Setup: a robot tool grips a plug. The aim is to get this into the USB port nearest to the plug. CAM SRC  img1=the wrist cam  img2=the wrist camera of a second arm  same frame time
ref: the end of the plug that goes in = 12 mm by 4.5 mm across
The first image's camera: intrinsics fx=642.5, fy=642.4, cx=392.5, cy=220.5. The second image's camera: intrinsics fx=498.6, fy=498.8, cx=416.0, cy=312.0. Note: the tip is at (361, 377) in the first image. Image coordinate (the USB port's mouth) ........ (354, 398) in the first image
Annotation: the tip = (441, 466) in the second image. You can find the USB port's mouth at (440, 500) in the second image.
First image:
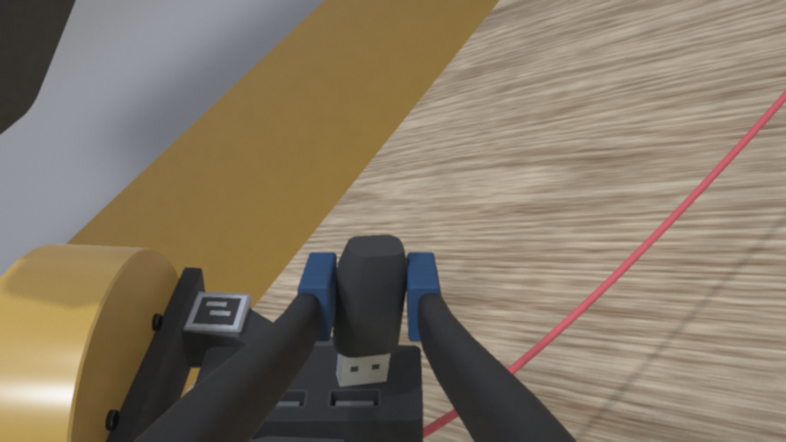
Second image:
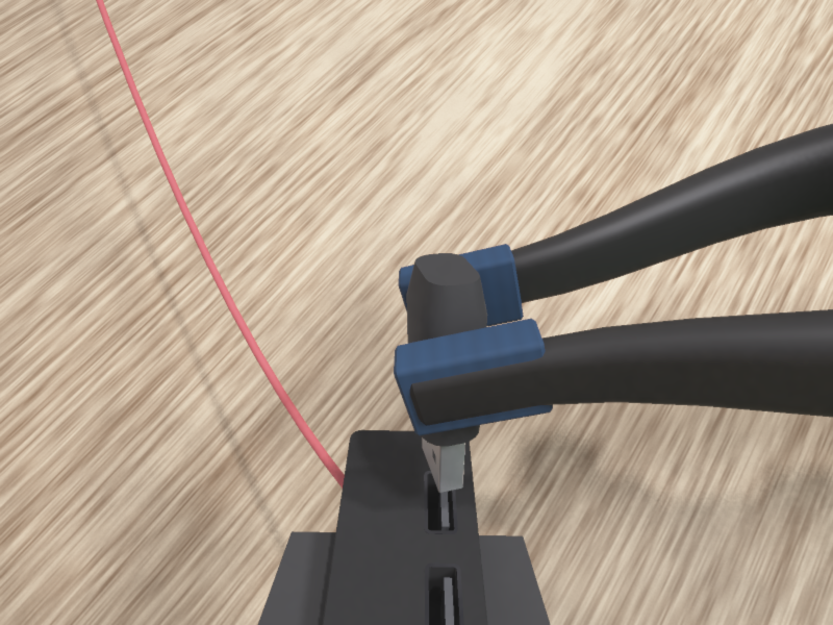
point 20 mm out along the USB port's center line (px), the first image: (349, 341)
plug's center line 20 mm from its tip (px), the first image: (368, 316)
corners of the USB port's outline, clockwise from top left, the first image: (331, 391), (378, 390), (378, 405), (329, 406)
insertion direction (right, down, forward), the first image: [0.02, 0.83, 0.56]
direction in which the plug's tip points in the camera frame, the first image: [-0.10, 0.84, 0.53]
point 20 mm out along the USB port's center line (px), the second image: (446, 430)
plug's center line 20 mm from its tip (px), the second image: (443, 379)
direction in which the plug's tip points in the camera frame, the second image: [0.01, 0.88, 0.47]
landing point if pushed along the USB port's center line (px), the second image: (439, 491)
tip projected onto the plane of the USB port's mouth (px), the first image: (362, 398)
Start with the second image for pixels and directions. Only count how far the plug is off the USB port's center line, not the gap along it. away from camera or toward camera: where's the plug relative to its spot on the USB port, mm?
away from camera, 2.1 mm
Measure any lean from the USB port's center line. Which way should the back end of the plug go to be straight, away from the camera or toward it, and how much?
Toward the camera, 7 degrees.
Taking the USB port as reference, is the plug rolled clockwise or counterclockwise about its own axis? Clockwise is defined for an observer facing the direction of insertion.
counterclockwise
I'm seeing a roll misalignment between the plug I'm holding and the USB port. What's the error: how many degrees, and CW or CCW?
15° CCW
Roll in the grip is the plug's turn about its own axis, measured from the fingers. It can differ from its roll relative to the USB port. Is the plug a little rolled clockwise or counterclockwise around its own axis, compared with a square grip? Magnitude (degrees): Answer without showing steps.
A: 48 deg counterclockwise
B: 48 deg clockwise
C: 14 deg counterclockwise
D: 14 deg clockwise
C
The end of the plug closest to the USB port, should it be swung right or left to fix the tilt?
It should be swung left.
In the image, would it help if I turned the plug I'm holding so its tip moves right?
No
